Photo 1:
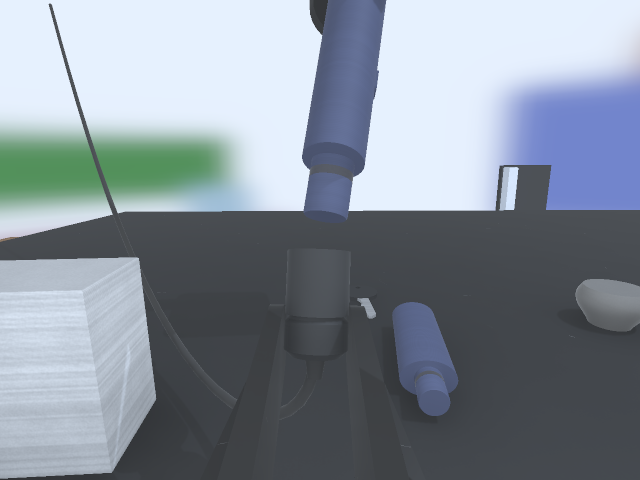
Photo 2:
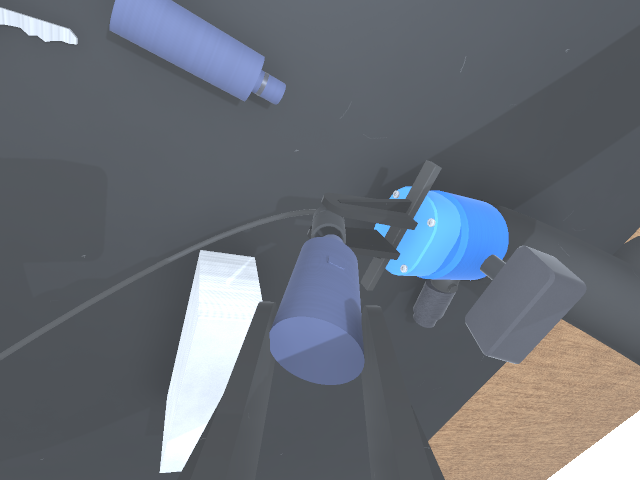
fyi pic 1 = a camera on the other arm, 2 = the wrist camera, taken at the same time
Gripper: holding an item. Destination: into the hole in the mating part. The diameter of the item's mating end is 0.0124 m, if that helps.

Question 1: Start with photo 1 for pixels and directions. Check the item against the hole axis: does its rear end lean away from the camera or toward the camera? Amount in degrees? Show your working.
Tip at [325, 216]
50 mm back along its center line: [348, 59]
If it were straight, that would be at [331, 46]
The difference has a component of 10.5 px away from the camera
At about 2.04 px/mm, that's 10.5 / 2.04 = 5.1 mm
Its rear end leans asin(5.1 / 50) = 6° that way, so its tip points toward the camera
Final answer: 6° away
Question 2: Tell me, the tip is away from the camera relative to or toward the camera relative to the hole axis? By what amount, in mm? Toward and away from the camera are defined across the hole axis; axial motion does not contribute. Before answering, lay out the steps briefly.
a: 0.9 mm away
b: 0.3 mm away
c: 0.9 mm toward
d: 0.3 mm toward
Photo 1: tip at [325, 216], hole at [319, 251]
Photo 2: tip at [331, 246], hole at [328, 239]
Let g be the gap along the axis, d the offset away from photo 1's camera, and s the offset to the right in photo 1
s ≈ 1.3 mm
In photo 1 it looks 9.5 mm out along the axis: 1.0 g - 0.06 d = 9.5
In photo 2 it looks 1.3 mm across the axis (right is positive): -0.92 d + 0.39 s = 1.3
Solving: g = 9.4 mm, d = -0.9 mm
Final answer: c
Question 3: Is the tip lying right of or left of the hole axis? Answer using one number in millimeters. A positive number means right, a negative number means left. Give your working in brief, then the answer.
Tip at [325, 216], hole at [319, 251]
Gap along the axis ≈ 9.5 mm
Pushed straight in, it lands at [323, 251]
Its miss has a component of 4.7 px right
Scale that way ≈ 3.62 px/mm
Offset = 4.7 / 3.62 = 1.3 mm
Final answer: 1.3
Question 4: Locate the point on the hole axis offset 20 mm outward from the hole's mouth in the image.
[321, 180]
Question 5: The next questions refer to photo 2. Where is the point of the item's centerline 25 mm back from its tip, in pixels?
[328, 266]
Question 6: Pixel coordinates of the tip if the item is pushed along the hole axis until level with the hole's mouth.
[331, 238]
